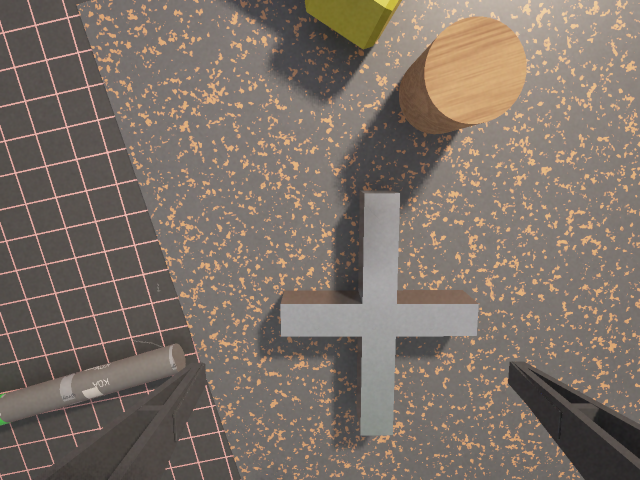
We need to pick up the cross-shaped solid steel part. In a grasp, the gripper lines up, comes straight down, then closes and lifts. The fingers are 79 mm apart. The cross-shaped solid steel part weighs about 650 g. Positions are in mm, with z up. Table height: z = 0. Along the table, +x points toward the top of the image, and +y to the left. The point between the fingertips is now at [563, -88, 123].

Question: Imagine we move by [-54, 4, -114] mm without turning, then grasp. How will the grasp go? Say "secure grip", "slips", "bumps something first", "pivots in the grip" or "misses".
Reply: pivots in the grip
